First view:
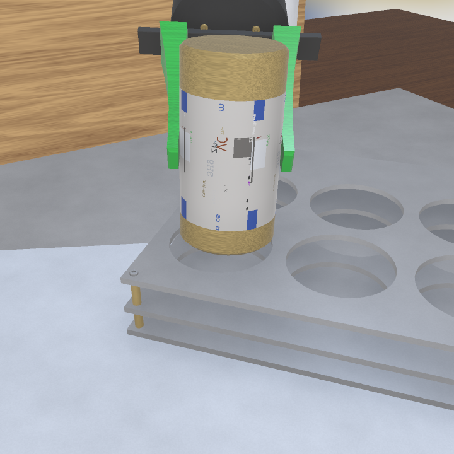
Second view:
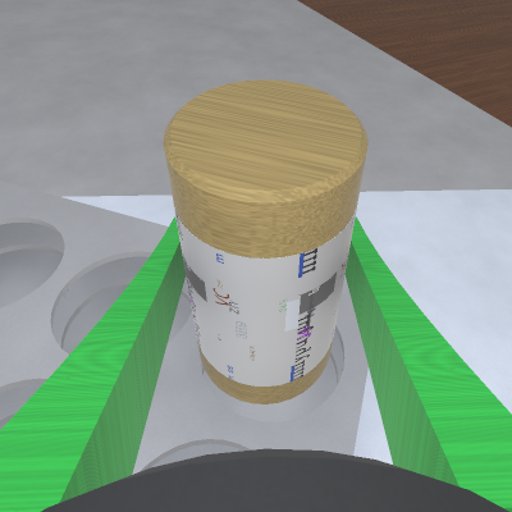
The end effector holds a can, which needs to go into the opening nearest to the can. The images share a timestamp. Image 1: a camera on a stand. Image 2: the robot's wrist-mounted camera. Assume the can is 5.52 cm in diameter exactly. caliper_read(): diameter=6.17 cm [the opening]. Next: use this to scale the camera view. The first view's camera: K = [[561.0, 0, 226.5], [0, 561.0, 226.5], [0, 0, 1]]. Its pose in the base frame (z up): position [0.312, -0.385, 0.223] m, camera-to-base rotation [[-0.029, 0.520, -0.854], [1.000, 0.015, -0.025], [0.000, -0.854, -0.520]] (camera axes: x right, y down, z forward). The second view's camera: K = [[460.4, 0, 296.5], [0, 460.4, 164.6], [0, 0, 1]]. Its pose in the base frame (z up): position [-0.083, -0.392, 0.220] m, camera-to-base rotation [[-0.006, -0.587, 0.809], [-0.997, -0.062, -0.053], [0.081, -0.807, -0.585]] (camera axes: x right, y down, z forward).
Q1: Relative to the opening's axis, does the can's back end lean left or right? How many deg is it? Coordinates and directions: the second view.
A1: Left, 2°
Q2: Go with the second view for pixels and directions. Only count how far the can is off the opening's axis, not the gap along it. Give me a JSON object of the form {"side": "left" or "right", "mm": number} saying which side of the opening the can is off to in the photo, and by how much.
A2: {"side": "left", "mm": 3}
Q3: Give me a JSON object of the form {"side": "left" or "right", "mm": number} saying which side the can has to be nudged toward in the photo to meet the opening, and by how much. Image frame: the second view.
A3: {"side": "right", "mm": 3}
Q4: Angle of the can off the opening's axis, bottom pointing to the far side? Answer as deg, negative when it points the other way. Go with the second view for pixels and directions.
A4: 4
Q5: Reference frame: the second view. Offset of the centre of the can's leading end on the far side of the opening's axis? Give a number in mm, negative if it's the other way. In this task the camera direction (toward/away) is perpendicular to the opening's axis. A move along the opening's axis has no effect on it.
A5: 0
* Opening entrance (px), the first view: x=220, y=242
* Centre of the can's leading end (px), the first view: x=226, y=233
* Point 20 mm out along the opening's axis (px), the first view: x=220, y=213
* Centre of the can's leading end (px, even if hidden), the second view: x=265, y=338
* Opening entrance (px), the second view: x=273, y=347
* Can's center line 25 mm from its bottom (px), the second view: x=266, y=304
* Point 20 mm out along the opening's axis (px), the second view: x=275, y=319
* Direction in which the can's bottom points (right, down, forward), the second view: [-0.05, 0.77, 0.64]
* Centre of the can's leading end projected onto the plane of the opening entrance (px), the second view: x=265, y=347
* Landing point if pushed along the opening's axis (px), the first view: x=226, y=242
